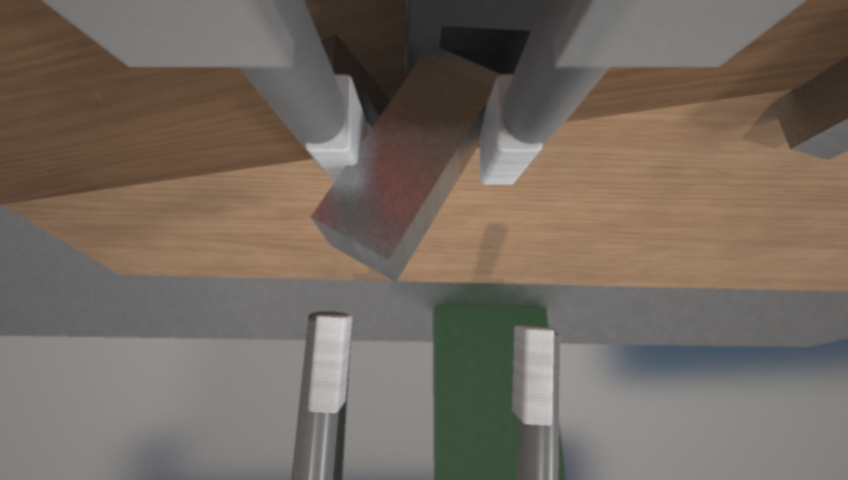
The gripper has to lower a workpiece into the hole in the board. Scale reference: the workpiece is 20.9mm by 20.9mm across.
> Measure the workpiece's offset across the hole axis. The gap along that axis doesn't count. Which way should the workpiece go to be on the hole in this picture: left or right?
right

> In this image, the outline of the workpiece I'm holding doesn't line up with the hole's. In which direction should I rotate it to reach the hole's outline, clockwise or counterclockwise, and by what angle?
Clockwise, 4°.

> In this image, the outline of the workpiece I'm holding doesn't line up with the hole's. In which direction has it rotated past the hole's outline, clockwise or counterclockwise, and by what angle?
Counterclockwise, 4°.

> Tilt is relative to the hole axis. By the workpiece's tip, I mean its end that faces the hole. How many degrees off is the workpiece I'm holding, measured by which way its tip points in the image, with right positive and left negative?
30°

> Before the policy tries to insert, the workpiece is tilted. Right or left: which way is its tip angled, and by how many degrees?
Right, 30 degrees

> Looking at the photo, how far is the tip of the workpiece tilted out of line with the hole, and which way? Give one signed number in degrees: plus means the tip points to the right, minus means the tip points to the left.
30°
